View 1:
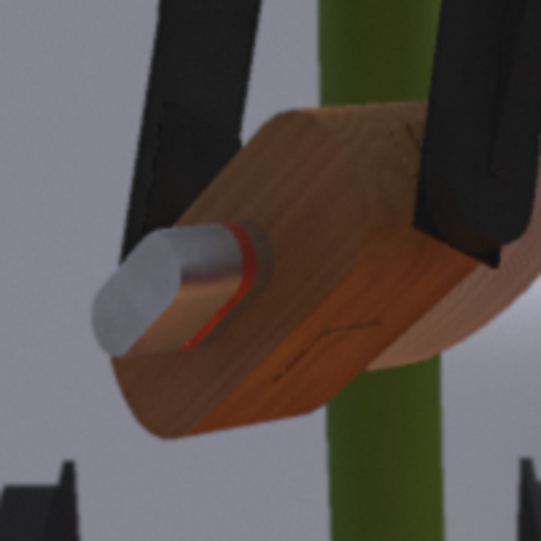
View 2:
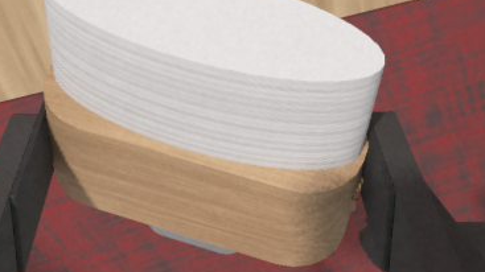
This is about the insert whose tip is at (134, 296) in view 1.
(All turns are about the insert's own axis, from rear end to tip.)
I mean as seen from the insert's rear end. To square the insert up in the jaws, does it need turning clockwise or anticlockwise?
Anticlockwise
